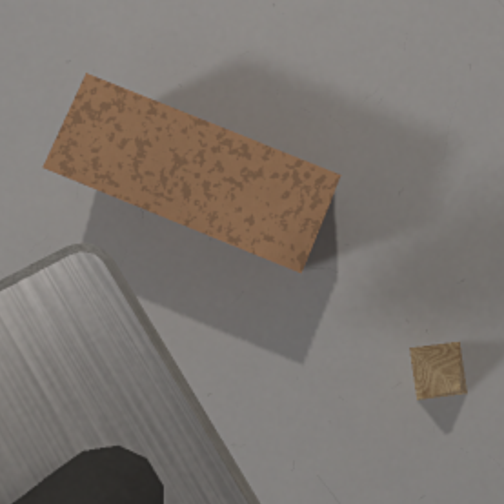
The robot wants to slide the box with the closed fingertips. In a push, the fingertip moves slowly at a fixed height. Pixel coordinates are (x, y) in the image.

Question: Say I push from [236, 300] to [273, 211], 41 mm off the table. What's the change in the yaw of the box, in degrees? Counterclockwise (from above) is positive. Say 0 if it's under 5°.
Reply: 34
